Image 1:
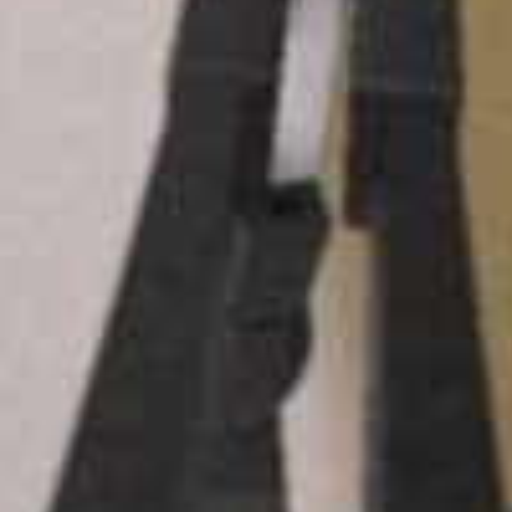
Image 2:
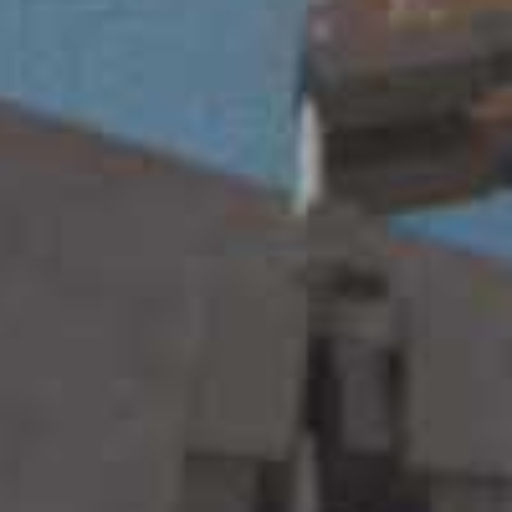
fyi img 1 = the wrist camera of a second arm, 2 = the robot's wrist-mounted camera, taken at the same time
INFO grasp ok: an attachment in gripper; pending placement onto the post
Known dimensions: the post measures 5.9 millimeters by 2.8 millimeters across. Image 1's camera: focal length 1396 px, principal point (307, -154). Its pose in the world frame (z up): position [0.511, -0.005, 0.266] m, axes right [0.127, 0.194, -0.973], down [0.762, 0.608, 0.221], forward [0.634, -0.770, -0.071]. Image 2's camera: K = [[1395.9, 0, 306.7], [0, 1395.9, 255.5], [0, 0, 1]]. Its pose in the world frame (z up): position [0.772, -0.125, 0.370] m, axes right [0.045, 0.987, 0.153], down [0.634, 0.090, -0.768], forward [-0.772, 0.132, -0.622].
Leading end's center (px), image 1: (284, 205)
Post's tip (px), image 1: (297, 166)
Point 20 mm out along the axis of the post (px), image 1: (285, 260)
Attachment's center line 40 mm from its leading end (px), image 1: (229, 391)
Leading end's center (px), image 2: (325, 239)
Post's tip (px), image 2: (305, 235)
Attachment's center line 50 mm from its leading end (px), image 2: (354, 439)
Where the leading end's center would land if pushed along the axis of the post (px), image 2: (326, 226)
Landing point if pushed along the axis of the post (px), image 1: (286, 186)

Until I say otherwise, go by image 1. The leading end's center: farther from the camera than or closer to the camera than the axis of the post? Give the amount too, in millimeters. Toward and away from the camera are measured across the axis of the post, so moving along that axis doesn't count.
Closer, 2.8 mm

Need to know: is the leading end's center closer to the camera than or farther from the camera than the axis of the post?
Closer

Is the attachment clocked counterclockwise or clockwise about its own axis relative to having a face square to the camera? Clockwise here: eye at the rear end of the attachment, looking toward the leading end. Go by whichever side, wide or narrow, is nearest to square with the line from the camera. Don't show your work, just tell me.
Clockwise

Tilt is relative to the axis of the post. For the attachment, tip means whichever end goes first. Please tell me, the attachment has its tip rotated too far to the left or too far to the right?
Too far to the right.

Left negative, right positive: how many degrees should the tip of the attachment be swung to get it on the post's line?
-6°

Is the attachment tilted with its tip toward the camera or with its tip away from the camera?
It's tilted 5° with its tip away from the camera.

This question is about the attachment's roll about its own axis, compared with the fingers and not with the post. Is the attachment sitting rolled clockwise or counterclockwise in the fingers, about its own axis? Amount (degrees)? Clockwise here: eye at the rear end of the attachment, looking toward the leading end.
Clockwise, 9°

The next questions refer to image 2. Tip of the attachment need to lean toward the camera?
Yes

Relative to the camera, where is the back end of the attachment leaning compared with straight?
Toward the camera

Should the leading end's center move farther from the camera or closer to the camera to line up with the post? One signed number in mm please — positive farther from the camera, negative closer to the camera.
+1.4

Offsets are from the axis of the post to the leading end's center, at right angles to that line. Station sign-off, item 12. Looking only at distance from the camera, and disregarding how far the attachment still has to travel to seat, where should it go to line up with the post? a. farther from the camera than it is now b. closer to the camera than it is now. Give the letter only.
a
